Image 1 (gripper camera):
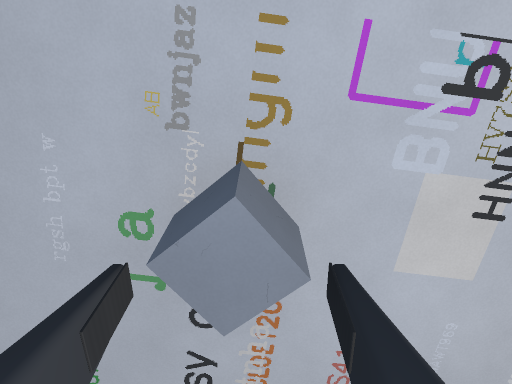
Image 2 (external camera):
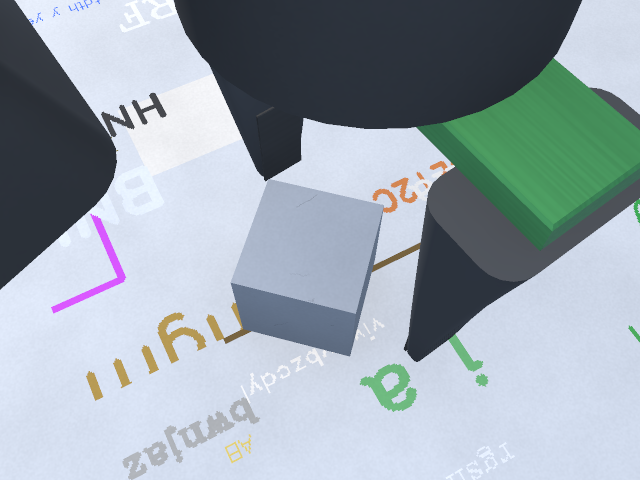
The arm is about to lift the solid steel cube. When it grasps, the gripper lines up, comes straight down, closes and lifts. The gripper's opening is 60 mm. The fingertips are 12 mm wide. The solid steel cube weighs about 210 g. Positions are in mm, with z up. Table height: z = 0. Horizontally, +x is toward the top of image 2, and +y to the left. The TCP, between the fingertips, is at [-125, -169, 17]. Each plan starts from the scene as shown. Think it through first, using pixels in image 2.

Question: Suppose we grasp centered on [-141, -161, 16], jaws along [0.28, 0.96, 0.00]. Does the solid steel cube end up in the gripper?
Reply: Open fingertips: [207, 273] and [435, 334]
Their height above the table: 16 mm
Way in: clear.
The fingers overlap it by 14 mm from their tips.
Width at the pads: 30 mm
Once gripped, the pads press on it head-on.
Weight: about 210 g
Center of mass: [310, 269], 10 mm horizontally from the middle of where it's gripped
The pads can hold that.
Answer: Yes.

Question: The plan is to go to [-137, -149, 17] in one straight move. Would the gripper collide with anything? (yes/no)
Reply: Path of the gripper's tip: [348, 247] to [270, 289]
Height above the table: 17 mm to 17 mm
Nothing is in the way.
Answer: no

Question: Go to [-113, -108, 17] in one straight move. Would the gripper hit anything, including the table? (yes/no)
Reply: Path of the gripper's tip: [348, 247] to [122, 206]
Height above the table: 17 mm to 17 mm
After 15 mm, a finger hits the solid steel cube at [352, 332].
Answer: yes

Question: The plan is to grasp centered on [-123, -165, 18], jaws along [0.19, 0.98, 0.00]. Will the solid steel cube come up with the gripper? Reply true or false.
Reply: Open fingertips: [224, 219] and [448, 258]
Their height above the table: 18 mm
Way in: clear.
The fingers overlap it by 12 mm from their tips.
Width at the pads: 30 mm
Once gripped, the pads press on it head-on.
Weight: about 210 g
Center of mass: [310, 269], 10 mm horizontally from the middle of where it's gripped
The pads can hold that.
Answer: true

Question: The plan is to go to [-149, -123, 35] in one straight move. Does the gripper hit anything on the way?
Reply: Path of the gripper's tip: [348, 247] to [149, 304]
Height above the table: 17 mm to 35 mm
Nothing is in the way.
Answer: No.
